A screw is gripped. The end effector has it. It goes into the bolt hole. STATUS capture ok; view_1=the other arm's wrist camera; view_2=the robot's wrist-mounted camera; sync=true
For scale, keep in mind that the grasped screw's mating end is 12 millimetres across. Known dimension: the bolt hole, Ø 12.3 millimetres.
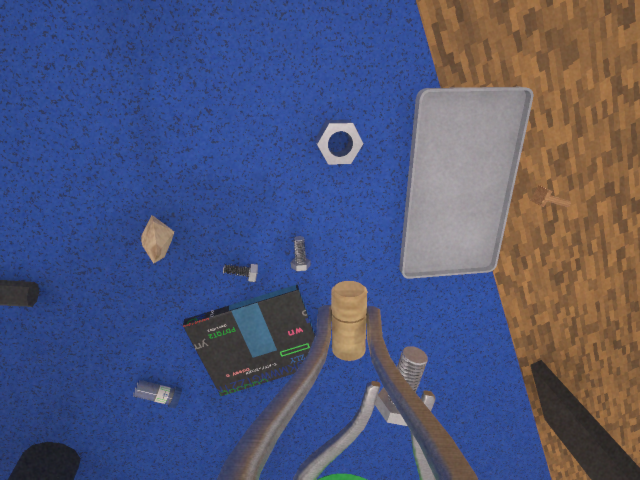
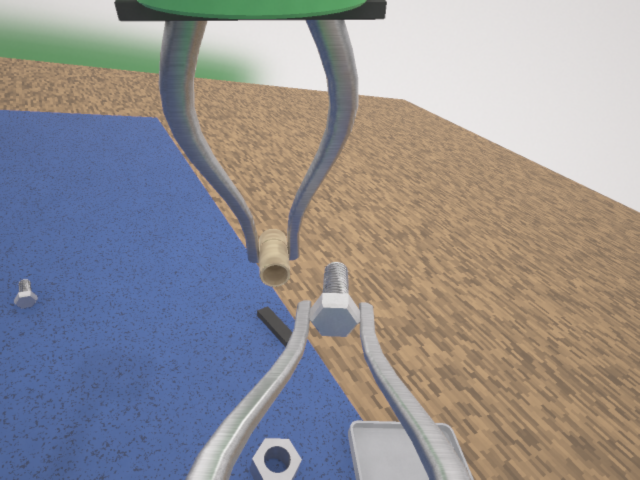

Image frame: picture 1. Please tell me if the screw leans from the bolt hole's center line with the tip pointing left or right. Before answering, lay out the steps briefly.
Tip at (415, 354)
30 mm back along its center line: (398, 401)
If it were straight, that would be at (410, 403)
The difference has a component of 11.9 px left
At about 2.12 px/mm, that's 11.9 / 2.12 = 5.6 mm
Its rear end leans asin(5.6 / 30) = 11° that way, so its tip points right
Answer: Right
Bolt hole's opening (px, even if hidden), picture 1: (348, 349)
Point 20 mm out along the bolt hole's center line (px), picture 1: (348, 382)
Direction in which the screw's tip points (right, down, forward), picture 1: [0.16, -0.89, -0.43]
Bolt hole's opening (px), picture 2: (275, 275)
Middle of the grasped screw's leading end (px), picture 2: (336, 271)
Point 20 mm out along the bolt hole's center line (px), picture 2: (277, 302)
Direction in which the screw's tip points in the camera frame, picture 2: [0.05, -0.54, 0.84]
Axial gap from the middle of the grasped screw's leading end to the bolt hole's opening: 1.2 mm
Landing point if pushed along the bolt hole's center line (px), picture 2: (335, 269)
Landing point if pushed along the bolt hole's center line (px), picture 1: (415, 352)
